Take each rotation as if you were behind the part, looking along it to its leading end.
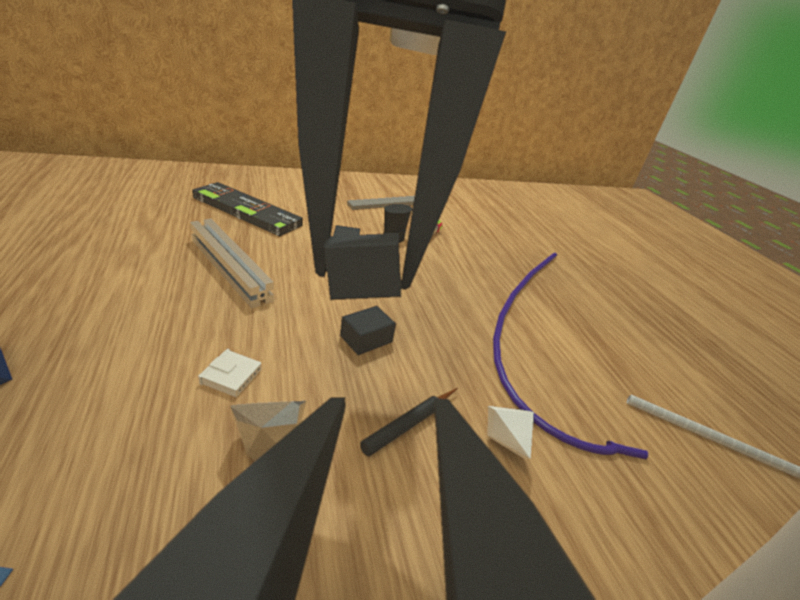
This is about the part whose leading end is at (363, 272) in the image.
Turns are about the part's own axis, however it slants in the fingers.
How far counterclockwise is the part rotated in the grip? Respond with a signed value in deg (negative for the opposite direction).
-12
